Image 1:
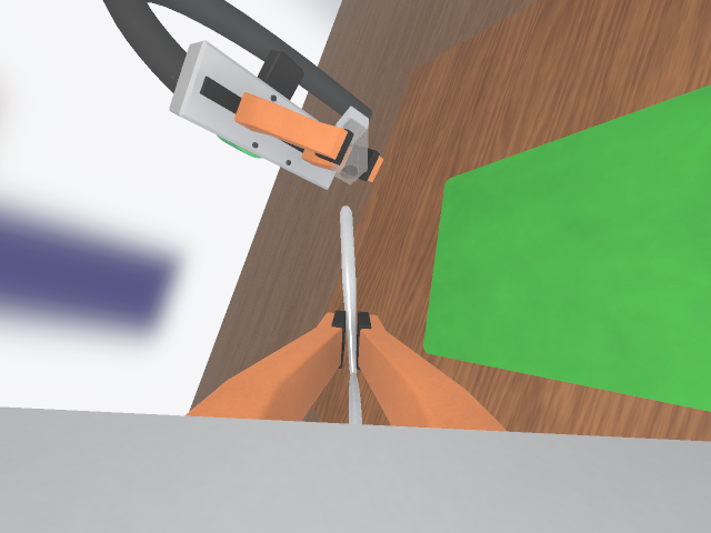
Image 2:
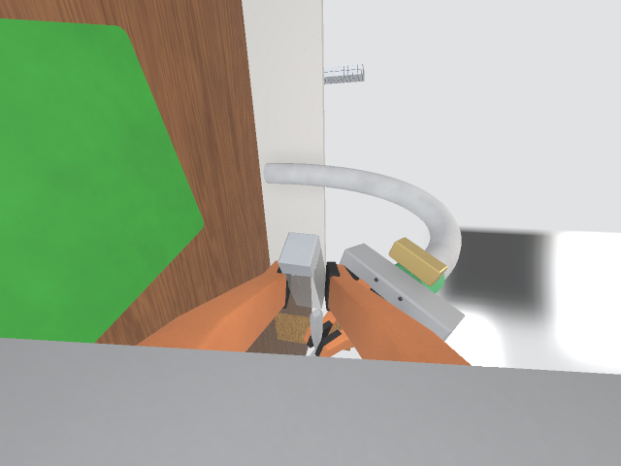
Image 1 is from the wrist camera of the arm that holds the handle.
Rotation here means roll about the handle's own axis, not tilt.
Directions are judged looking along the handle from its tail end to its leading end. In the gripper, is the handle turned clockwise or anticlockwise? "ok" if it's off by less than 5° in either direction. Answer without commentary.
ok
